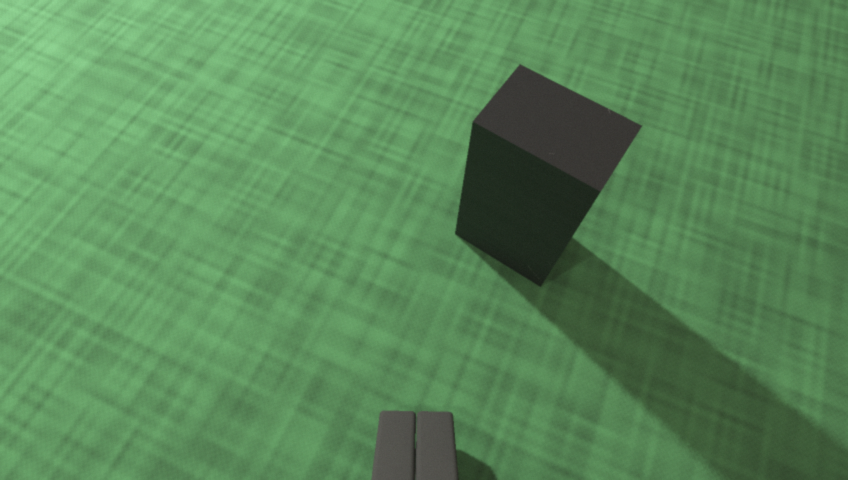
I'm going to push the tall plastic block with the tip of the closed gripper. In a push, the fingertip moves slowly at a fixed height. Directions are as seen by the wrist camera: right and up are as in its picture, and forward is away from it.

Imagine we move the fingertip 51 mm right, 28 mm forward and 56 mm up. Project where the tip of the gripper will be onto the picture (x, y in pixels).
(560, 239)

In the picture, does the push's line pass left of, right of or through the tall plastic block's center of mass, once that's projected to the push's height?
Right of it

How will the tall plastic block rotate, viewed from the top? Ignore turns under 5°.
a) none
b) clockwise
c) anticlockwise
c

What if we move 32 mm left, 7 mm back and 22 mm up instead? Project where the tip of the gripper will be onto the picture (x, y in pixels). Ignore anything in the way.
(305, 356)

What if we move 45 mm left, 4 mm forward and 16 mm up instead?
(269, 368)

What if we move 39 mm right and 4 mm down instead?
(545, 439)
